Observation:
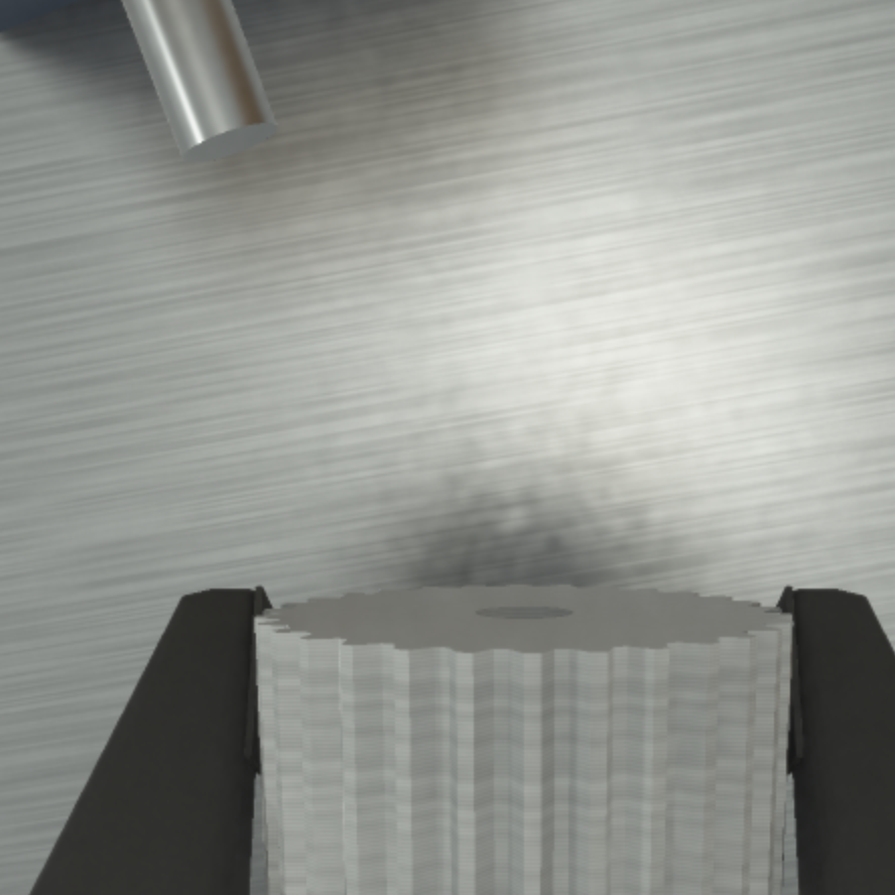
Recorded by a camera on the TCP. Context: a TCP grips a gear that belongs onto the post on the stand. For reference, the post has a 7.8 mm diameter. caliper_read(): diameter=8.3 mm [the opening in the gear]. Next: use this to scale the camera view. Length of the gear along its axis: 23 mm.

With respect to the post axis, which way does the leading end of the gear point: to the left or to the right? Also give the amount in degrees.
Right, 19 deg
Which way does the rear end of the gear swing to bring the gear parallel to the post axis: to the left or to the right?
Right
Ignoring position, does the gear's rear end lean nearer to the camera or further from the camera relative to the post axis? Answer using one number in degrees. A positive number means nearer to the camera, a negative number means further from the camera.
0
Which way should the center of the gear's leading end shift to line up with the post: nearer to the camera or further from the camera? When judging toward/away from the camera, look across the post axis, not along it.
Further
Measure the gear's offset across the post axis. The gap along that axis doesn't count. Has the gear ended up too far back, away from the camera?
No
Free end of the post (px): (230, 143)
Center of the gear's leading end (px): (524, 612)
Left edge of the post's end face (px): (183, 159)
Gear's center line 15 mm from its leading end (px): (524, 785)
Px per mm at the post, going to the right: 12.8
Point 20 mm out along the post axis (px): (323, 391)
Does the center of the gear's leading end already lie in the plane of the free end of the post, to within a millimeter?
No
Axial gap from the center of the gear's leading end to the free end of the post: 42.5 mm
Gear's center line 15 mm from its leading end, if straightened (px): (581, 774)
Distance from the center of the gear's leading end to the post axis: 9.5 mm
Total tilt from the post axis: 19 deg
